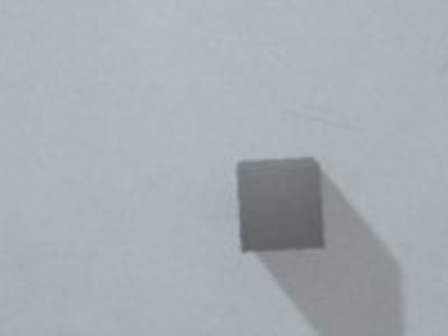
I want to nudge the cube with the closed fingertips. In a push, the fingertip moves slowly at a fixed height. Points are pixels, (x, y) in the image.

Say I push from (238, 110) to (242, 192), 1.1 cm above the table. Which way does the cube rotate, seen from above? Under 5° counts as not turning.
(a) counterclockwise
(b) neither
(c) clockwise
a
